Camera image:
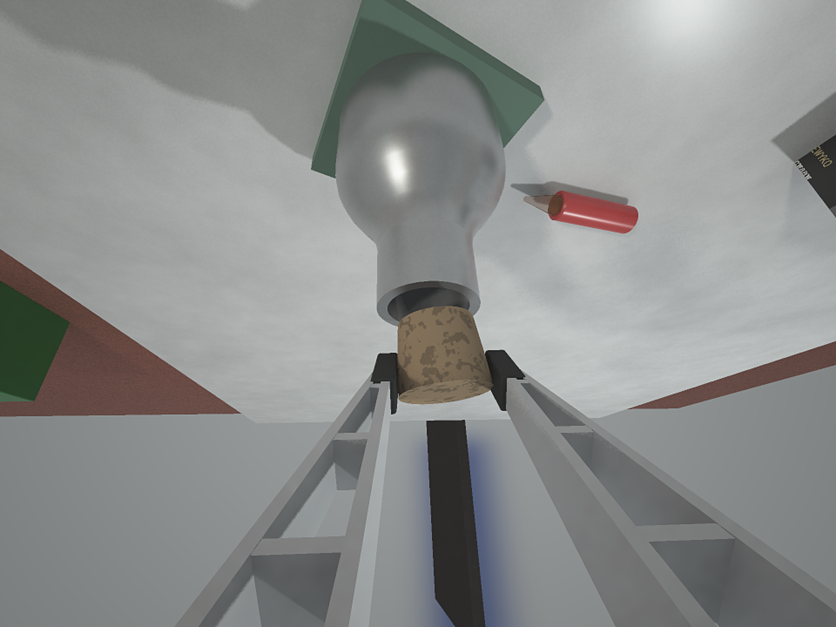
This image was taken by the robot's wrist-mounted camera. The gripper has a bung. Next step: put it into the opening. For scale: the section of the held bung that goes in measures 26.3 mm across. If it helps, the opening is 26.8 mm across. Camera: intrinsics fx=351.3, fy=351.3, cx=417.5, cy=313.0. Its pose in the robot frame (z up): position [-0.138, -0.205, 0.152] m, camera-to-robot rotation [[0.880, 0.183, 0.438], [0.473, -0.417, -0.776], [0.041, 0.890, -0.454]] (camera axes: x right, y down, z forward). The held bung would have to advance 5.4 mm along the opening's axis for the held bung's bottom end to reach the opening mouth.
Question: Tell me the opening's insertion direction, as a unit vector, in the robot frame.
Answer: [0.00, 0.00, -1.00]
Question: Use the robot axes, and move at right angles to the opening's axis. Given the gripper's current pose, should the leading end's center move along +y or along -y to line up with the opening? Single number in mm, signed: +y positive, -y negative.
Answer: -0.9
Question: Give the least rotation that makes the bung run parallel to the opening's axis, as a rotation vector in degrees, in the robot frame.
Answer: [1, -4, 0]
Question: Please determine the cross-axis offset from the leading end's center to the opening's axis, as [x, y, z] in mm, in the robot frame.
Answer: [-1.7, -0.9, 0.0]
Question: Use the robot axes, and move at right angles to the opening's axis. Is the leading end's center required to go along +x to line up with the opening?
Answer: no
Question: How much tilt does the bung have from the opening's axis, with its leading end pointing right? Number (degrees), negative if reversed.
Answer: -4
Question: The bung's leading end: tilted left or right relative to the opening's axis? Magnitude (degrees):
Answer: left, 4 degrees
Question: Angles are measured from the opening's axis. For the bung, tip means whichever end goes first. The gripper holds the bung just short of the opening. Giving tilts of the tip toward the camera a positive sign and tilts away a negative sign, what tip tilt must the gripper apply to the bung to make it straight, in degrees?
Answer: -2°
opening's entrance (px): (428, 308)
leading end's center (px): (435, 323)
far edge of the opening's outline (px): (429, 325)
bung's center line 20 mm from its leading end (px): (444, 385)
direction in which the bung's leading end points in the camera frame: [-0.11, -0.90, 0.43]
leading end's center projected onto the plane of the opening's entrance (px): (434, 308)
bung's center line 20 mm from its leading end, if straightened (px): (439, 385)
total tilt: 4 degrees
